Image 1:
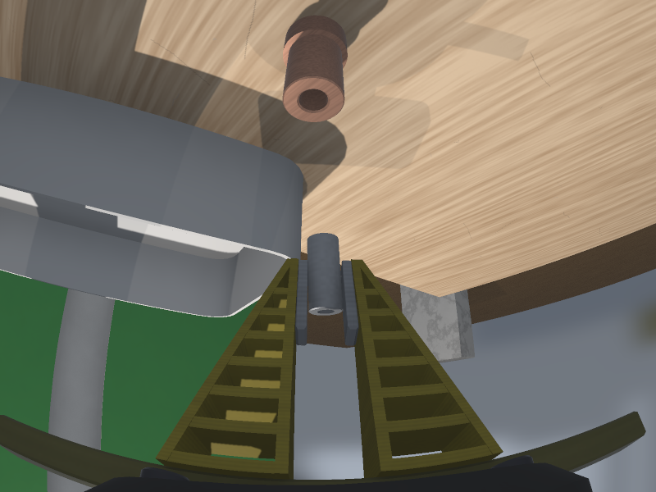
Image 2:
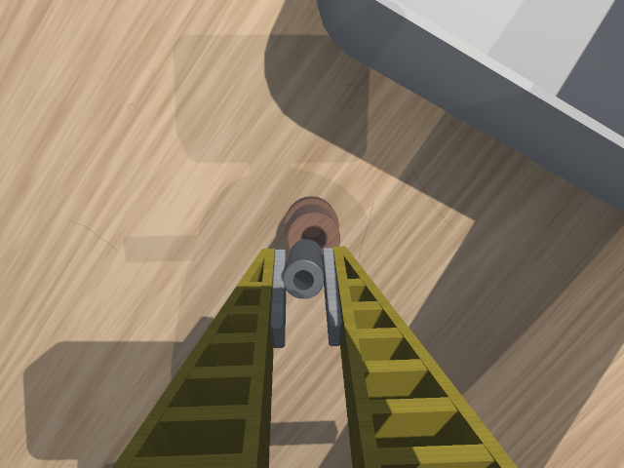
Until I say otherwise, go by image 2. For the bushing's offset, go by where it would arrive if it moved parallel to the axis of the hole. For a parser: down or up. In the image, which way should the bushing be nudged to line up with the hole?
down
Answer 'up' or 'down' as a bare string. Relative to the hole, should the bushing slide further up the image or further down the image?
down
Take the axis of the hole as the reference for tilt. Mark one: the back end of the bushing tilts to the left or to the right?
left
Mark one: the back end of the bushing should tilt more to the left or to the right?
right
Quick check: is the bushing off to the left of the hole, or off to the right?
It's off to the left.
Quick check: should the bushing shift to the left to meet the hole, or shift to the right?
It should shift to the right.
